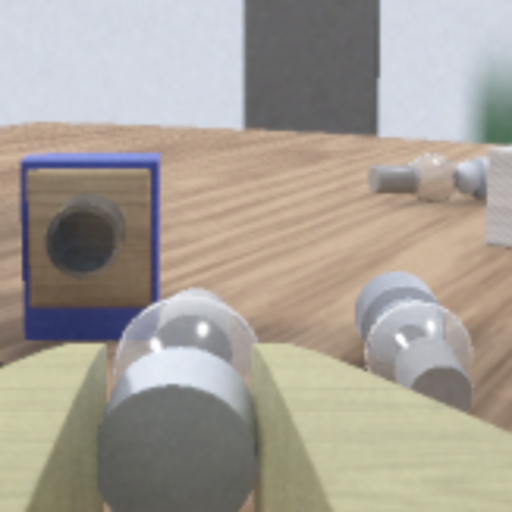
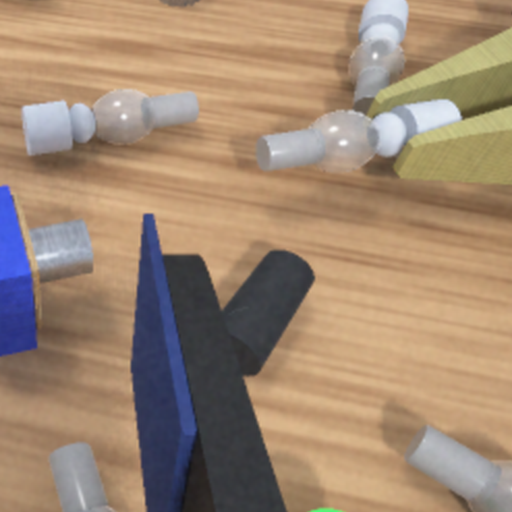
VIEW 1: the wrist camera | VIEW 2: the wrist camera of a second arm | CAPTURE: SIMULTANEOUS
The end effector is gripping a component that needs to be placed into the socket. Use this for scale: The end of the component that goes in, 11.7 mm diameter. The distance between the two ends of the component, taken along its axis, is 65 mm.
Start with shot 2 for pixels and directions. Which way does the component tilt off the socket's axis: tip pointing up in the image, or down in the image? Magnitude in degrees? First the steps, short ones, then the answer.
Tip at (262, 154)
50 mm back along its center line: (402, 132)
If it were straight, that would be at (399, 128)
The difference has a component of 4.5 px down in the image
At about 2.96 px/mm, that's 4.5 / 2.96 = 1.5 mm
Its back end leans asin(1.5 / 50) = 2° that way, so its tip points up in the image
=> Up, 2 degrees

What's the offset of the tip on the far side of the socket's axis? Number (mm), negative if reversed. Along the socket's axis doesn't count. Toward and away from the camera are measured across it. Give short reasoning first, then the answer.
Tip at (262, 154), socket at (86, 245)
Gap along the axis ≈ 66.5 mm
Pushed straight in, it lands at (67, 190)
Its miss has a component of 8.5 px away from the camera
Scale that way ≈ 0.53 px/mm
Offset = 8.5 / 0.53 = 16.0 mm
=> 16.0

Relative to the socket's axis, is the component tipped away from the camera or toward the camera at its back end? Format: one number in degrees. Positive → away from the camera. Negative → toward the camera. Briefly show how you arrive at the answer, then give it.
Tip at (262, 154)
50 mm back along its center line: (402, 132)
If it were straight, that would be at (399, 128)
The difference has a component of 2.3 px toward the camera
At about 1.98 px/mm, that's 2.3 / 1.98 = 1.2 mm
Its back end leans asin(1.2 / 50) = 1° that way, so its tip points away from the camera
=> -1
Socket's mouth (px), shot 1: (83, 242)
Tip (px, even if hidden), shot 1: (196, 323)
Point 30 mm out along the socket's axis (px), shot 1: (69, 268)
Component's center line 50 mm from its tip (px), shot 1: (180, 420)
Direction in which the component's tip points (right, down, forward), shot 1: [0.05, -0.27, 0.96]
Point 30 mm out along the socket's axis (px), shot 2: (183, 226)
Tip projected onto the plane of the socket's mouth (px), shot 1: (195, 250)
